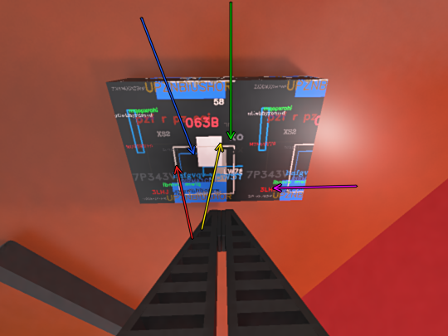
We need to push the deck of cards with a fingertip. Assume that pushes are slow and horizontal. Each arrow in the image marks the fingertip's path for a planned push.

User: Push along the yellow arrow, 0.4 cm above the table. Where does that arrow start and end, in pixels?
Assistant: From (201, 229) to (220, 143)

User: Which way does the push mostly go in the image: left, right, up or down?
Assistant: up

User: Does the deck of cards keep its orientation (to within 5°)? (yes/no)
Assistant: yes
